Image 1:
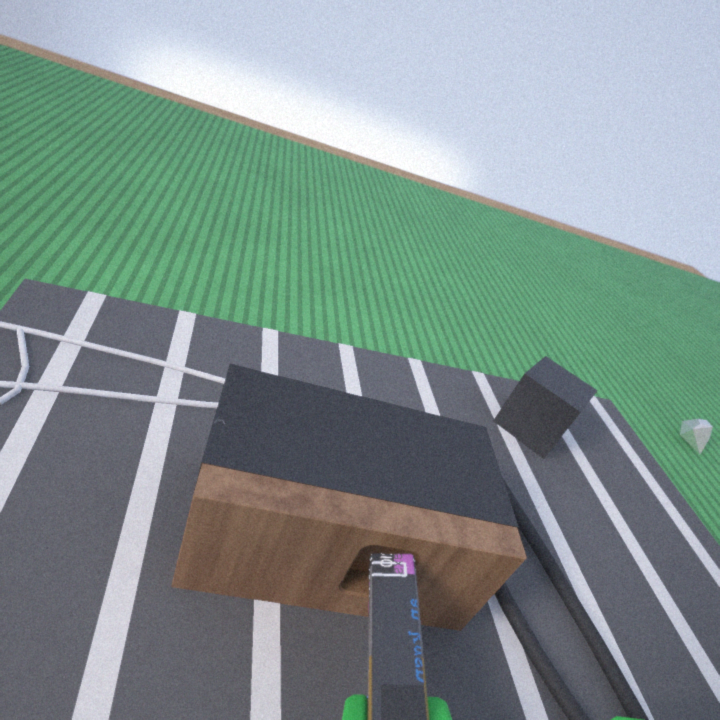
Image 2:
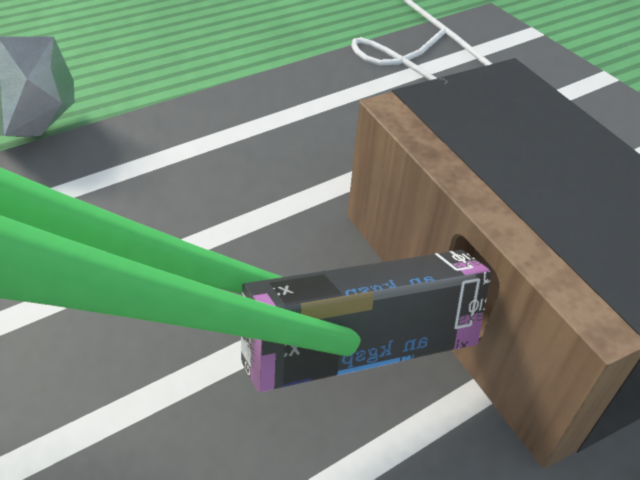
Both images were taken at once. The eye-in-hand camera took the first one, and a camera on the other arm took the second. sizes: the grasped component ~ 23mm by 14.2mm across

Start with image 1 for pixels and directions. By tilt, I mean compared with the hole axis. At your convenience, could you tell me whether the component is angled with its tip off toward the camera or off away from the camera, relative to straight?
Away

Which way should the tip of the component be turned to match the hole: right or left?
Left

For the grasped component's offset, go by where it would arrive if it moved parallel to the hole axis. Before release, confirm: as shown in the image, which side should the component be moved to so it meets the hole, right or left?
Left

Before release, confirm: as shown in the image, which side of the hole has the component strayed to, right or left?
Right

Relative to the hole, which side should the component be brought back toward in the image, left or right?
Left

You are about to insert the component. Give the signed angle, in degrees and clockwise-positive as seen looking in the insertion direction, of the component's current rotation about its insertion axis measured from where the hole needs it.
-18.5°

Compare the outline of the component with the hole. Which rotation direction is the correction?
Clockwise

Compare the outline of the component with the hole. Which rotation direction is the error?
Counterclockwise
